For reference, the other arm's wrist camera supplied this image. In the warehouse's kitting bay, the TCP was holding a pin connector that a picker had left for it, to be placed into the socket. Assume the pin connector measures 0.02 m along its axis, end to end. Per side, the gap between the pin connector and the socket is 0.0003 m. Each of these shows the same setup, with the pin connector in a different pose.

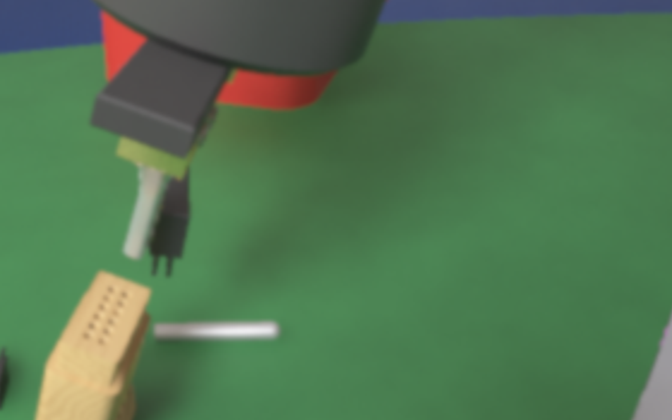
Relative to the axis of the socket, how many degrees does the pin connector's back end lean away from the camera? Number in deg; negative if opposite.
-1.9
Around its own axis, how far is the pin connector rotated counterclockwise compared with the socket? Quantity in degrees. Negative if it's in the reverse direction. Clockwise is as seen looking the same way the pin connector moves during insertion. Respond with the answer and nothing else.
15.2
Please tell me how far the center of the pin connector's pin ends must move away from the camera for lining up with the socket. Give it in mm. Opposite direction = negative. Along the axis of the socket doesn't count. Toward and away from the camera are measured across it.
-27.6
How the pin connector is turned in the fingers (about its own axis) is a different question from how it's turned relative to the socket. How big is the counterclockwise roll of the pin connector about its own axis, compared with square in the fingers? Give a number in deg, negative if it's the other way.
15.1
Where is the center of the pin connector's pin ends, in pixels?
(161,252)
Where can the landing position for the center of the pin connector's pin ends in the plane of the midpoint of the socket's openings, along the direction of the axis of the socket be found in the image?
(160,254)

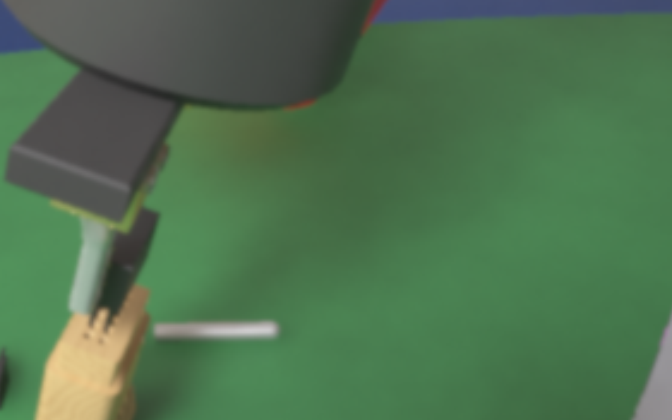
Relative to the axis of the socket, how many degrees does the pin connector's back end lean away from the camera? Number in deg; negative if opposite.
-0.4
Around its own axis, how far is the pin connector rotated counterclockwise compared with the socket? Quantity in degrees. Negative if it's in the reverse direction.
0.0
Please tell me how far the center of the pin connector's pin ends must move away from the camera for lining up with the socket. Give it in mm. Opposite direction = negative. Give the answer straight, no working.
0.2
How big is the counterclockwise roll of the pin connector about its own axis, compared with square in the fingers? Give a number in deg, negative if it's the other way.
-1.3
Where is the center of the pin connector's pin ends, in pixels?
(110,303)
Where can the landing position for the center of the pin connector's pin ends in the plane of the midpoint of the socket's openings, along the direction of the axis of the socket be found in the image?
(107,314)

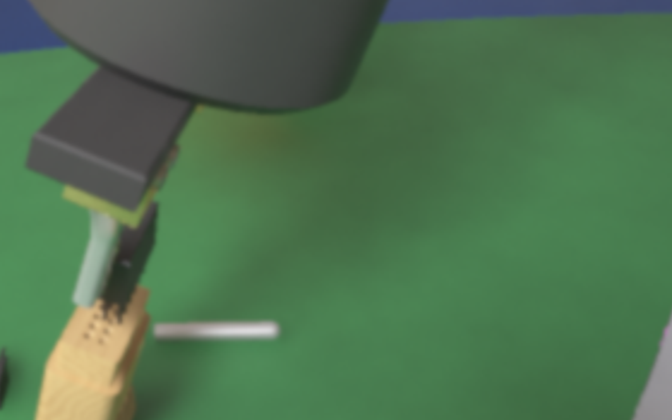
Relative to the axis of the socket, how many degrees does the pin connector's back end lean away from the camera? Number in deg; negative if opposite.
-4.9
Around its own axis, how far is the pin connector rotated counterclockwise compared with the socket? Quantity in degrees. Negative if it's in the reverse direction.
0.0
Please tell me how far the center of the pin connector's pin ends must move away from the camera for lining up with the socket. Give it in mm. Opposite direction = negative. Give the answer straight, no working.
-5.5
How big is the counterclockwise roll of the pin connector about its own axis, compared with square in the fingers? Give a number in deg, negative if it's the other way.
-0.7
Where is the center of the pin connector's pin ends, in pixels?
(123,294)
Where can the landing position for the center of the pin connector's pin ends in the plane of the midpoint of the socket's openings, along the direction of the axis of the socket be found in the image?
(121,301)

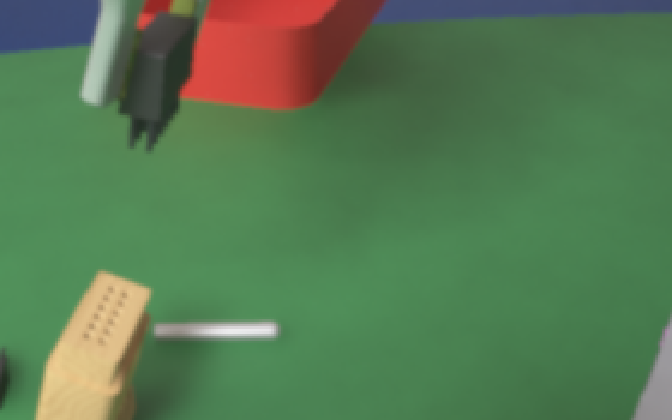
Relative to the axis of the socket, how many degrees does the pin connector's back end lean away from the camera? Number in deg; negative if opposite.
0.4
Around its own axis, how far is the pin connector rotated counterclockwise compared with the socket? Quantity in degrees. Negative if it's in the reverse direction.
-1.8
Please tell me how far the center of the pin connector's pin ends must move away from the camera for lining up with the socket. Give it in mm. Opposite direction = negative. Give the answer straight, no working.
-2.0
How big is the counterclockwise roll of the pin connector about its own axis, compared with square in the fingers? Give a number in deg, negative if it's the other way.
8.5
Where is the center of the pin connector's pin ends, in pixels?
(154,128)
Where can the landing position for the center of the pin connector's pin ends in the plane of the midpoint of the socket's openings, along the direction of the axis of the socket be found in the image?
(105,307)

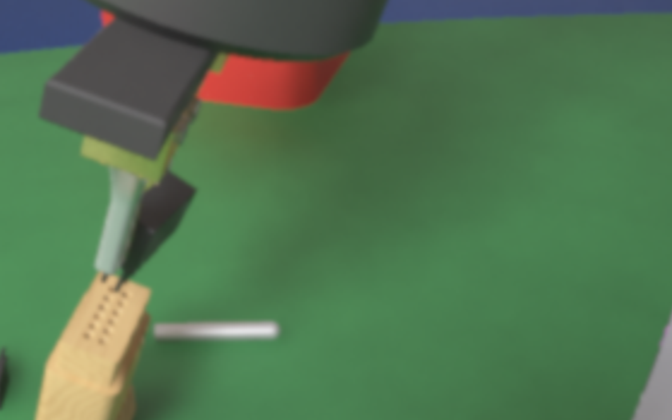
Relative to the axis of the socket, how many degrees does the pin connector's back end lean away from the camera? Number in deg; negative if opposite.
-2.0
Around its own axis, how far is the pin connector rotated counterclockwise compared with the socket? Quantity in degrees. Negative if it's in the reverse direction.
-11.1
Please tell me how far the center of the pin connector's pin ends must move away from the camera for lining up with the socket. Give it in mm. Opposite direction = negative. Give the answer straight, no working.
-4.7
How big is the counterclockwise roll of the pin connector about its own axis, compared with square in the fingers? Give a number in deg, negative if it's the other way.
-11.0
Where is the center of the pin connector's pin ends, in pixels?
(128,266)
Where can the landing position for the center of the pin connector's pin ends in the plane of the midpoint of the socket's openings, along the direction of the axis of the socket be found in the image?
(118,303)

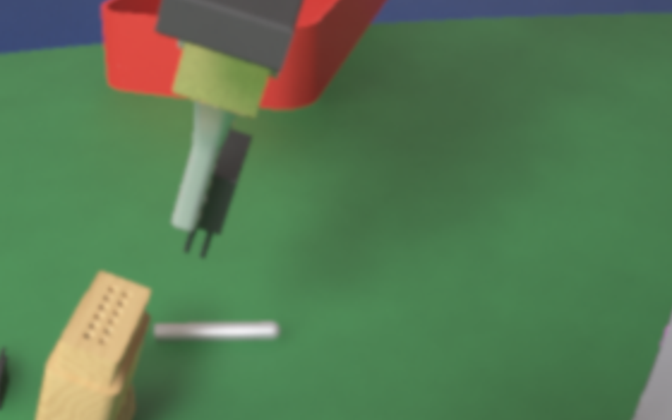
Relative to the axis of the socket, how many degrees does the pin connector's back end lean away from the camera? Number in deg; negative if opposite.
1.9
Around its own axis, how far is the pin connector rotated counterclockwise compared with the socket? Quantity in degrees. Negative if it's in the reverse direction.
1.6
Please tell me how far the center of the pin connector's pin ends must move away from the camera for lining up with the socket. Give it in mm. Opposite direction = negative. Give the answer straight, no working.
-5.8
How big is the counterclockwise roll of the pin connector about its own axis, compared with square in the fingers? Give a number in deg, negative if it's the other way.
0.0
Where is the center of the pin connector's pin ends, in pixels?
(202,232)
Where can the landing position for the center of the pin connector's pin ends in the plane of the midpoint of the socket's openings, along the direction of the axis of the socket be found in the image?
(173,317)

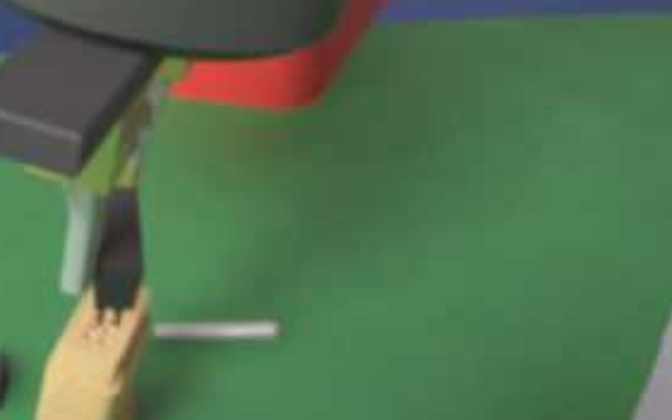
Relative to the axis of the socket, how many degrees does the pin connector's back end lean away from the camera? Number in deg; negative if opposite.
-9.8
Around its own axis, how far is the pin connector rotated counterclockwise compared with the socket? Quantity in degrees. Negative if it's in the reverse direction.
22.6
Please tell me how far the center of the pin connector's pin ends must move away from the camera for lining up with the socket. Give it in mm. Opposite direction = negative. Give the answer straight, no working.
7.2
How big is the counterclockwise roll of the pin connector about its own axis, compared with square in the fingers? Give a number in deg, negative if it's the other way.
22.6
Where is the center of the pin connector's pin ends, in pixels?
(105,290)
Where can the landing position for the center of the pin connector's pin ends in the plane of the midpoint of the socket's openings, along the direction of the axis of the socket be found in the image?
(94,333)

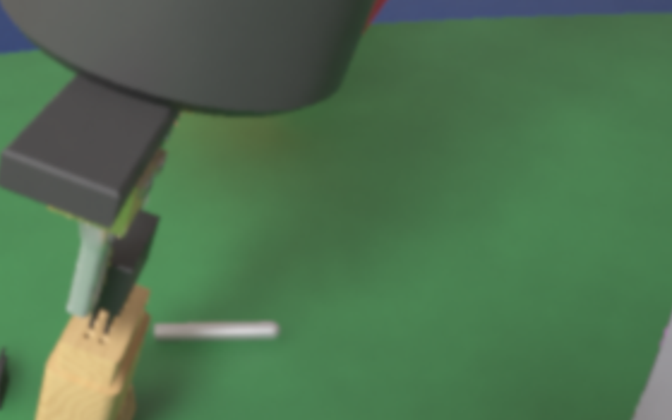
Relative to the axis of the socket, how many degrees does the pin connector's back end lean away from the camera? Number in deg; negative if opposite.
0.0
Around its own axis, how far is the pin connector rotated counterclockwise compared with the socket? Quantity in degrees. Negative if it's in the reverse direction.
0.0
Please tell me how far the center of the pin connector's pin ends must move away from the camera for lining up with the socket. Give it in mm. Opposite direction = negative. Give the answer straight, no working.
0.0
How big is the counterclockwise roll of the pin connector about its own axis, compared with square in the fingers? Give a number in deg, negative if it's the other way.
0.0
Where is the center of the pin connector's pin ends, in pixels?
(110,306)
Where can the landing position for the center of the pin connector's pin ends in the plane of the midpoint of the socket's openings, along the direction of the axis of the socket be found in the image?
(108,314)
